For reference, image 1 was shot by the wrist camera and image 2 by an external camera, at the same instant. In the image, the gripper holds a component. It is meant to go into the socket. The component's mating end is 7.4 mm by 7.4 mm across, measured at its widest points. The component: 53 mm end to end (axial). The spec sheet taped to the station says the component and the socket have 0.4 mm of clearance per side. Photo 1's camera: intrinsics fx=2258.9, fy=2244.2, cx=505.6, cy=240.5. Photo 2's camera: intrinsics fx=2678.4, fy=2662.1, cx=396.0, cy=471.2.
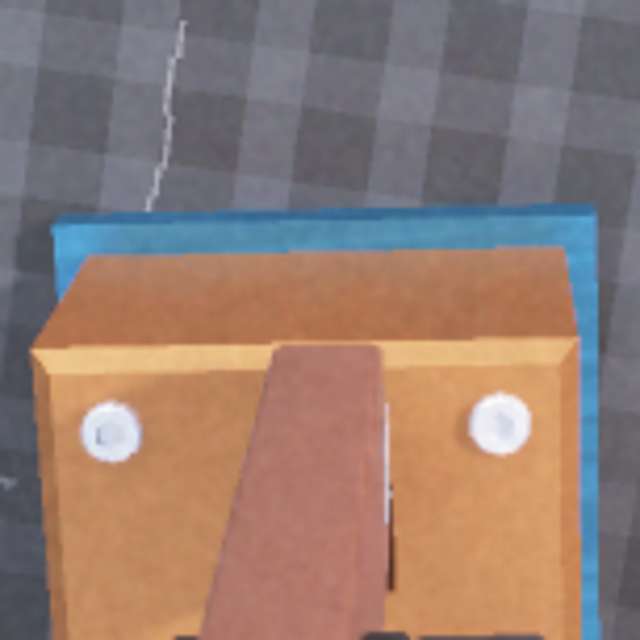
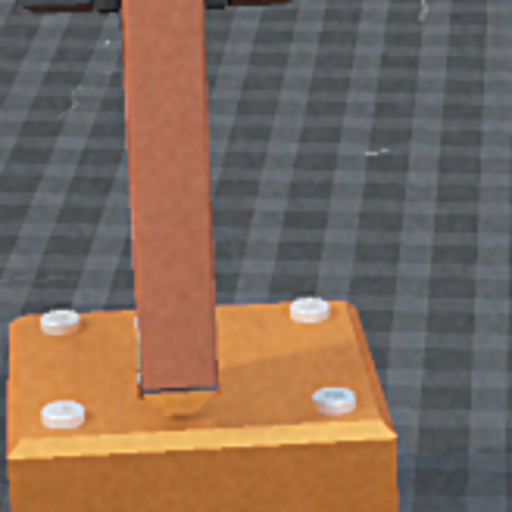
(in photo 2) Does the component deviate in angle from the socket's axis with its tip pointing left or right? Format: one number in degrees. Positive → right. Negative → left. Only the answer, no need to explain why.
0

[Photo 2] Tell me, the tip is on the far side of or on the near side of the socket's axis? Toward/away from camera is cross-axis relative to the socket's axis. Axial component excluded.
Near side
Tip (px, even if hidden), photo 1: [335, 428]
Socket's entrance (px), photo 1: [335, 539]
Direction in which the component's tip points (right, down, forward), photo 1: [-0.02, -0.26, 0.97]
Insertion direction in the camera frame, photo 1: [-0.02, -0.26, 0.97]
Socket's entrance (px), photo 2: [178, 381]
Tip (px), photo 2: [179, 408]
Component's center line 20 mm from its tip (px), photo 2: [170, 214]
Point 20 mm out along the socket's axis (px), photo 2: [170, 192]
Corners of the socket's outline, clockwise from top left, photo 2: [136, 368], [216, 364], [221, 394], [139, 399]
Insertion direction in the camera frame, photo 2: [0.01, 0.91, 0.41]
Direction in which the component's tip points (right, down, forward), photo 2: [0.01, 0.91, 0.41]
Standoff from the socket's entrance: 0.6 mm
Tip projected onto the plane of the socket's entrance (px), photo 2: [179, 414]
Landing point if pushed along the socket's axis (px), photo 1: [336, 426]
